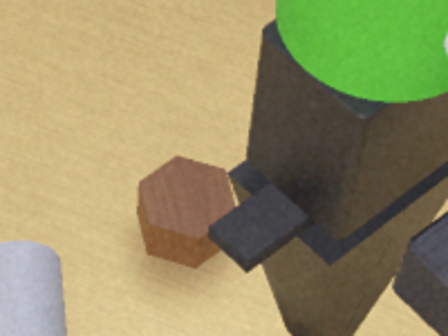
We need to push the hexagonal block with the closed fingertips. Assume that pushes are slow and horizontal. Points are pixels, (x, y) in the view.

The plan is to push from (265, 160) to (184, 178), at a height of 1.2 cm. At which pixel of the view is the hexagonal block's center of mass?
(186, 211)

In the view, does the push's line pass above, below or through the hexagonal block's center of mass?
Above it

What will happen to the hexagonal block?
It slides, and turns counterclockwise by about 30° (seen from above).
